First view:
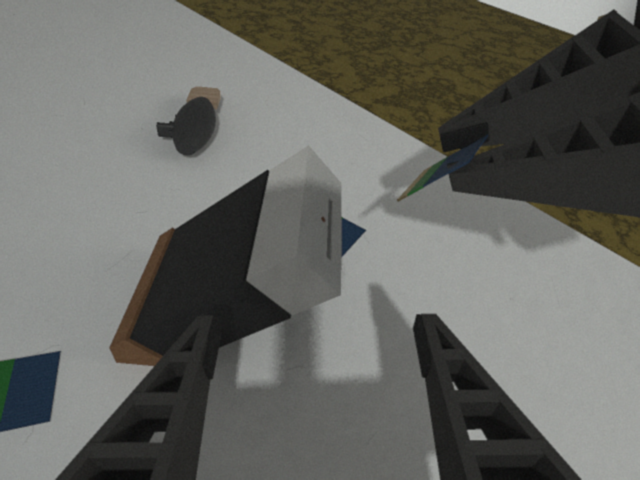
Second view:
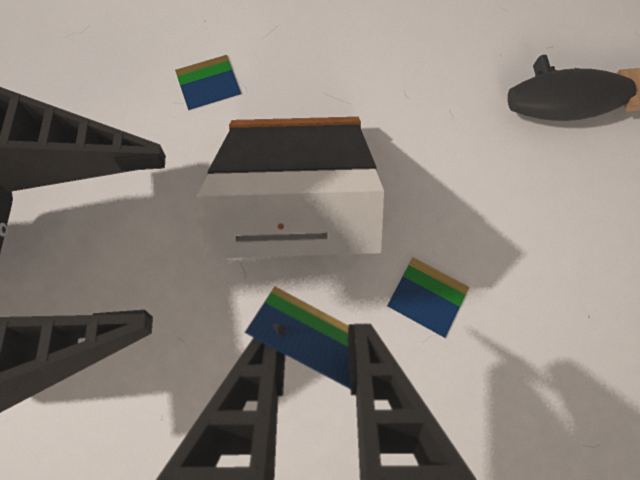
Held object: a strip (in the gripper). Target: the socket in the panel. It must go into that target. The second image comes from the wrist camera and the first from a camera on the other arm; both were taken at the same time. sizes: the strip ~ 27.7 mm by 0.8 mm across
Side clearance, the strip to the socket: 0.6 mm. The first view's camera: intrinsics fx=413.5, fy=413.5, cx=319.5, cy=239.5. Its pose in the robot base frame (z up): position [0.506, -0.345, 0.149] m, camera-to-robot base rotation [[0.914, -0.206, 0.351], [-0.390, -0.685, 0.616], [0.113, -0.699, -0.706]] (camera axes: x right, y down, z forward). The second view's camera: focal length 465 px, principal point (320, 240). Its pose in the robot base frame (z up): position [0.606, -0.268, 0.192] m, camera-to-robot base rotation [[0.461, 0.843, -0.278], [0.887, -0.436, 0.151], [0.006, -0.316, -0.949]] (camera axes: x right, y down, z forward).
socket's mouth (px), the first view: (330, 227)
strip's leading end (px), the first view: (411, 184)
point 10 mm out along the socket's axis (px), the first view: (354, 214)
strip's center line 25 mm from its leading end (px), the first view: (478, 147)
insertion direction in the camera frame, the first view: [-0.80, 0.40, 0.45]
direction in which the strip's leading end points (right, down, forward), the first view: [-0.65, 0.36, 0.67]
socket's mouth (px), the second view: (281, 237)
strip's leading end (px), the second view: (318, 311)
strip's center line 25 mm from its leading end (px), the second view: (300, 361)
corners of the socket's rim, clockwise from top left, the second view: (235, 236), (327, 233), (327, 239), (236, 242)
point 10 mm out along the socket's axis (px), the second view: (280, 253)
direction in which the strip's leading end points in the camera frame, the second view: [0.16, -0.30, 0.94]
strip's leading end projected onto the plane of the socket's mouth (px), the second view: (316, 258)
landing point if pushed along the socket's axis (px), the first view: (343, 220)
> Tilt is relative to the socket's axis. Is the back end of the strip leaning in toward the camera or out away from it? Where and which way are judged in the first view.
toward
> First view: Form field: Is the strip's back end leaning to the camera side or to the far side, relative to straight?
The back end leans 15° to the camera side.
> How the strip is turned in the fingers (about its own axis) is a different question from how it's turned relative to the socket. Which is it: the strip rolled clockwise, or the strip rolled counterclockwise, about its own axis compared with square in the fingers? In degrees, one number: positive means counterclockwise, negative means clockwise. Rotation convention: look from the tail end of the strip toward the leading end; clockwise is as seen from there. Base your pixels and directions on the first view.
-27
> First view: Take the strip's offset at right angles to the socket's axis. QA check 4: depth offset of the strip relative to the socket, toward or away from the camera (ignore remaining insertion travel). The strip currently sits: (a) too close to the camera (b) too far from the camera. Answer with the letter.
b
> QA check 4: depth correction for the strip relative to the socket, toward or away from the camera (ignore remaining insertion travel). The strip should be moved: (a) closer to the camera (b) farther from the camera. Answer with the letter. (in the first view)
a
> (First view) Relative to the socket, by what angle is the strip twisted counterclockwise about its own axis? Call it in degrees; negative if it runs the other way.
-27
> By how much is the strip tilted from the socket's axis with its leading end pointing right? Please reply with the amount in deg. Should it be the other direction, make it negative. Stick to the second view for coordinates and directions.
12
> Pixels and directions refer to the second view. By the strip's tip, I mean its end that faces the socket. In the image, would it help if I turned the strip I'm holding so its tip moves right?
No
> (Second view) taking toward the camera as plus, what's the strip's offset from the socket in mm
-7.3 mm
